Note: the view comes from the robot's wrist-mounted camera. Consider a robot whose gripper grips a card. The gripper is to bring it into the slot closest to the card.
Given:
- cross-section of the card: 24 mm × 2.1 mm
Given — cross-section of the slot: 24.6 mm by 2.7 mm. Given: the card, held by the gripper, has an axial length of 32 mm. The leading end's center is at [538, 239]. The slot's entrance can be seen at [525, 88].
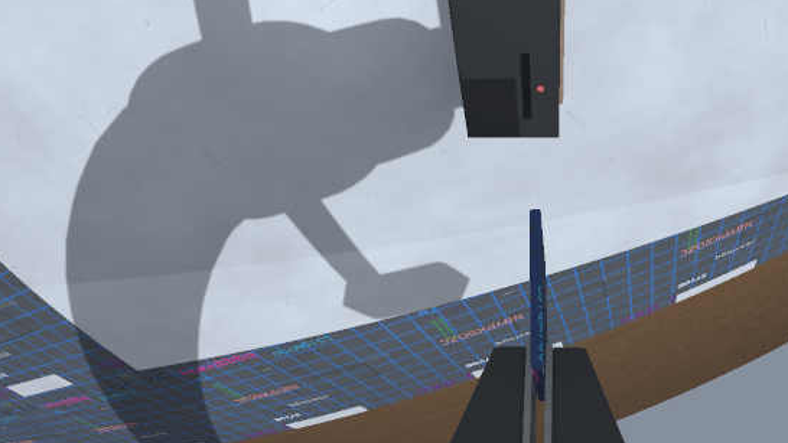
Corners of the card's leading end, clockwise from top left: [529, 209], [540, 208], [545, 265], [536, 265]
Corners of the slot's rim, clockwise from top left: [519, 53], [529, 53], [531, 119], [522, 119]
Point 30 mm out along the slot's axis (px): [521, 168]
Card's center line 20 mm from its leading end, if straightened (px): [536, 325]
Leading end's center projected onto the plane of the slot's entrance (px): [541, 78]
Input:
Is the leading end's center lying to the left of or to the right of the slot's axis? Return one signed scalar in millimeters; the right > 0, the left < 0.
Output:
+4.4
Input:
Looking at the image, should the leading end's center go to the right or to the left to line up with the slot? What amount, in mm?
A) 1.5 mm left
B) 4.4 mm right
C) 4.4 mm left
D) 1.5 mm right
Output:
C
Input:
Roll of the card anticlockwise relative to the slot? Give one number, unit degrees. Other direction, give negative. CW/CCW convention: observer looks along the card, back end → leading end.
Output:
+1.6
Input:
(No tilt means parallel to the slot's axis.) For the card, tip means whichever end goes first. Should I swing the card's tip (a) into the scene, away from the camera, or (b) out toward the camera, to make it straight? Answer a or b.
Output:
a
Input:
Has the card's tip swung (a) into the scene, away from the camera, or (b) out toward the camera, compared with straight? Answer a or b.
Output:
b
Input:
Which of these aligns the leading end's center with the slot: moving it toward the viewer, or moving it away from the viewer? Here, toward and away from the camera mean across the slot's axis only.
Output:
Away
